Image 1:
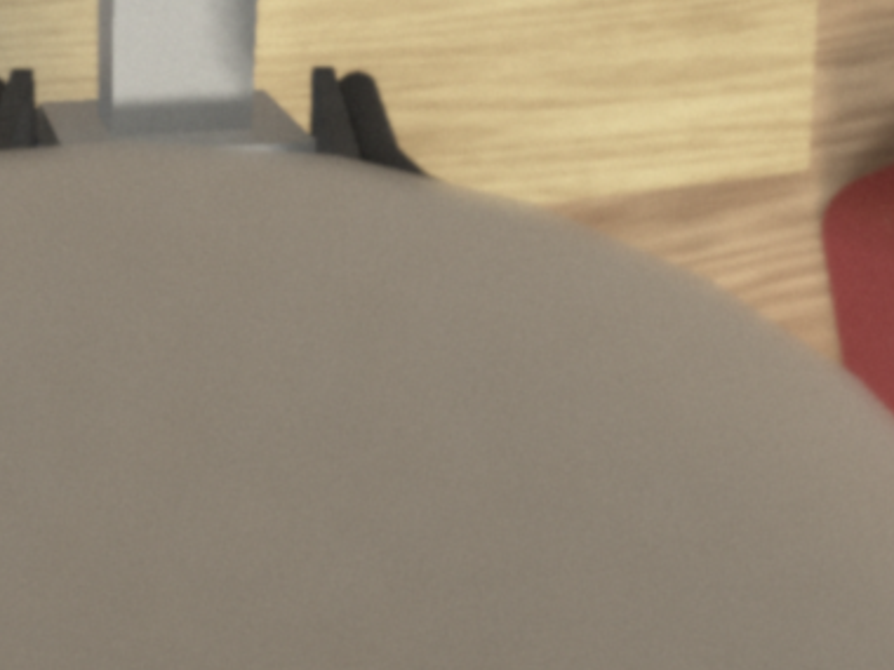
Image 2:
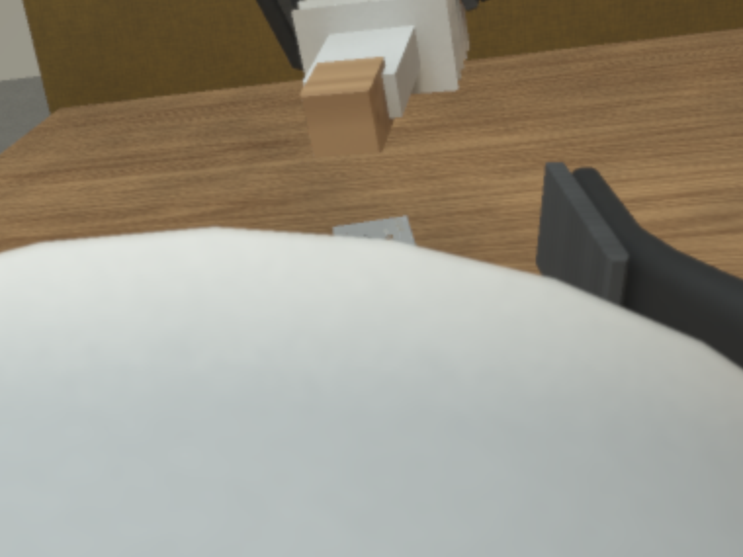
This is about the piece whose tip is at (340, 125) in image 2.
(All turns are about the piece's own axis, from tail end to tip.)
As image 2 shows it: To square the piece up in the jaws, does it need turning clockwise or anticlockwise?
anticlockwise
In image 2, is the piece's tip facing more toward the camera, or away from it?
toward
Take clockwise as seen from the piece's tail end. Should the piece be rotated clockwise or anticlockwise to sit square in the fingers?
clockwise
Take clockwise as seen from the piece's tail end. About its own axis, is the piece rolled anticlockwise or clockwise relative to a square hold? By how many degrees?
anticlockwise, 15 degrees
